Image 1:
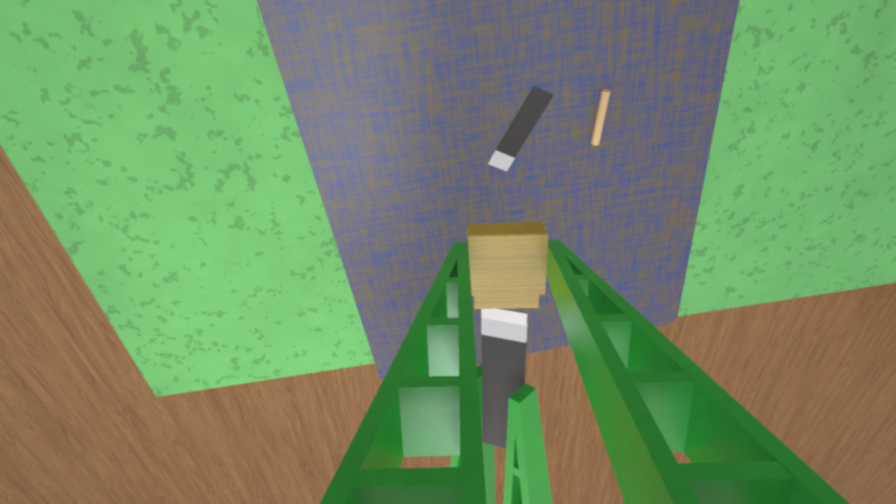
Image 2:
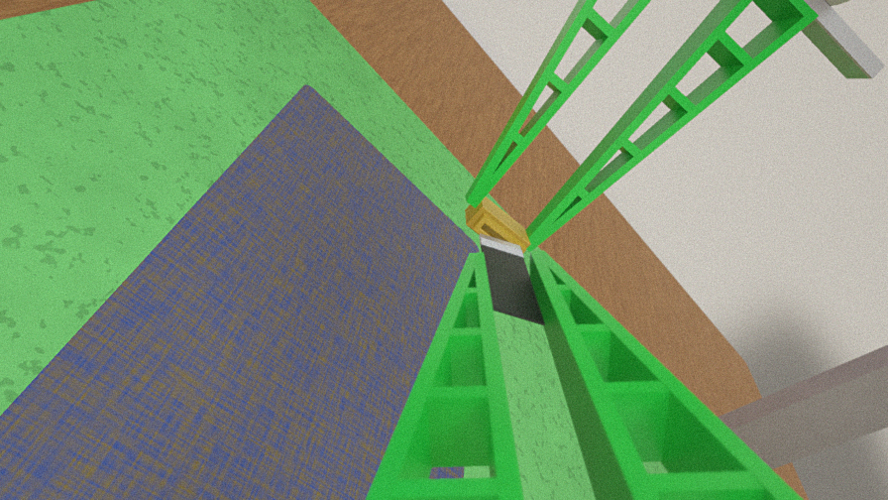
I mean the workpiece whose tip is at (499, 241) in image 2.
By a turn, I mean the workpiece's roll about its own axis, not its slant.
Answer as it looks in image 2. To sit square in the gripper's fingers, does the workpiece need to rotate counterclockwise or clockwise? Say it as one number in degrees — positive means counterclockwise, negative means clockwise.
20
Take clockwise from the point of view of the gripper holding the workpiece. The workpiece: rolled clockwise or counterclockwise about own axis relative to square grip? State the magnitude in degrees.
Clockwise, 20 degrees
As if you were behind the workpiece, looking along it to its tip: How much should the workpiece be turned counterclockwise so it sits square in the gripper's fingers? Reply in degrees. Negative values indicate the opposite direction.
20
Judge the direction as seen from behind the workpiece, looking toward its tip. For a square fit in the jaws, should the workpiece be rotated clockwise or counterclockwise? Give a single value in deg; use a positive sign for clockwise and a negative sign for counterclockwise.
-20
